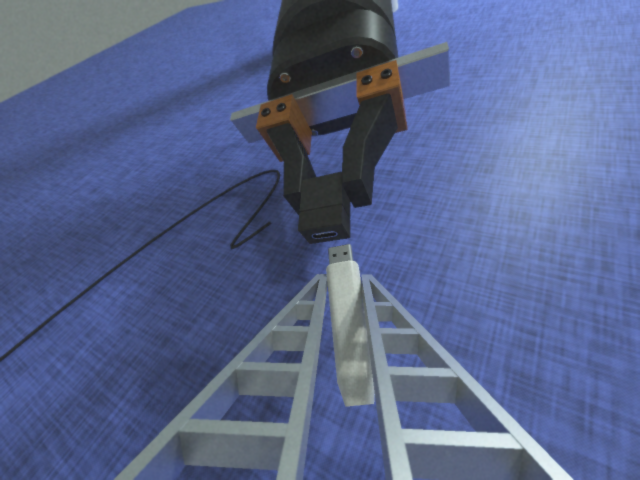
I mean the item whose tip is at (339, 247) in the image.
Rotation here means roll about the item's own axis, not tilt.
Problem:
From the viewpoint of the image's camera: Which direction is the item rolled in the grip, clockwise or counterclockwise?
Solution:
Counterclockwise
